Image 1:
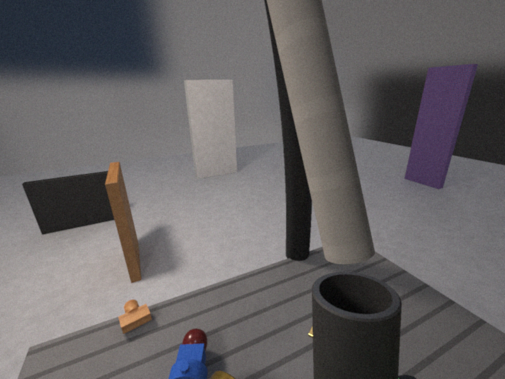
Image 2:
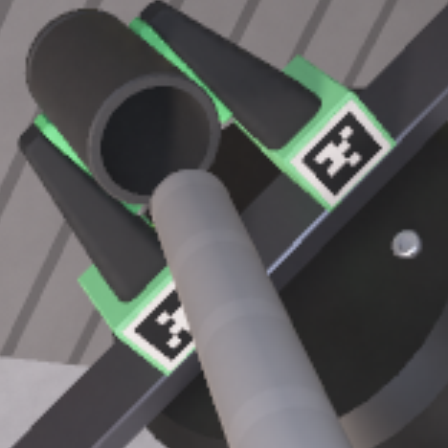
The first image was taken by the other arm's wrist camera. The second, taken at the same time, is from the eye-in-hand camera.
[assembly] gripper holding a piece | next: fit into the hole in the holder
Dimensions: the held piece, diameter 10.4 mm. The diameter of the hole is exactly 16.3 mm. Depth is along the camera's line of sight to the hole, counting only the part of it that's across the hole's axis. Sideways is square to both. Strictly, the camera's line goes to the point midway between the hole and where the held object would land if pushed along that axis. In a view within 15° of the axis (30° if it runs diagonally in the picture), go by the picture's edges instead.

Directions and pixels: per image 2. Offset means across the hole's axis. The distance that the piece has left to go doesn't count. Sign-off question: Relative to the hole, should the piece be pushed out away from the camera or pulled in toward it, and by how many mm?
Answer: In toward the camera, 4 mm
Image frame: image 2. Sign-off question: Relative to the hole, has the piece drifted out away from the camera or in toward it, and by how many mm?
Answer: Out away from the camera, 4 mm
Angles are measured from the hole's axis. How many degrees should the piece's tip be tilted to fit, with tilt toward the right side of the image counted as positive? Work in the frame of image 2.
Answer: -10°
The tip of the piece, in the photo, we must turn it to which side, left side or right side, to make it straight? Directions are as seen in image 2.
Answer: left
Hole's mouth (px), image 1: (353, 291)
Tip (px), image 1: (349, 253)
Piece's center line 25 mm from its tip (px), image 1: (324, 141)
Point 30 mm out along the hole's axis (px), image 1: (355, 167)
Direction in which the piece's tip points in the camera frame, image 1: [0.24, 0.97, 0.07]
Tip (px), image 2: (189, 204)
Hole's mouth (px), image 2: (156, 141)
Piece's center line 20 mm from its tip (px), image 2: (224, 288)
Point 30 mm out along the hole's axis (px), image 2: (251, 239)
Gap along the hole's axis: 1.1 cm
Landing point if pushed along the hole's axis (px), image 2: (157, 170)
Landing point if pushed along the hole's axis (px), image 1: (348, 301)
